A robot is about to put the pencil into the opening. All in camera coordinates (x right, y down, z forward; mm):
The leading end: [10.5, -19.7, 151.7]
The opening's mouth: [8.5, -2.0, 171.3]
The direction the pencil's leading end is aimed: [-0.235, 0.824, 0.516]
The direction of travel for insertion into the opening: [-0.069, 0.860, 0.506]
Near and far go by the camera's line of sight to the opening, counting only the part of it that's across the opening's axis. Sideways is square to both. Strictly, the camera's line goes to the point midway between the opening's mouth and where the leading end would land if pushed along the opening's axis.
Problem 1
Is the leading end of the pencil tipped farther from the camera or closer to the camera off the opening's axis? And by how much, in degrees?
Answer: farther, 1 degree

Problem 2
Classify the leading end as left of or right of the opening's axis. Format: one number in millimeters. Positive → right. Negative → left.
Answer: 1

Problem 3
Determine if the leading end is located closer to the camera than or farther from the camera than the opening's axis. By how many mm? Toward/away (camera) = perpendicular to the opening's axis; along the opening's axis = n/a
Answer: closer, 8 mm

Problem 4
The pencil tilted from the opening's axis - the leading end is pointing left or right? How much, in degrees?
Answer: left, 10 degrees
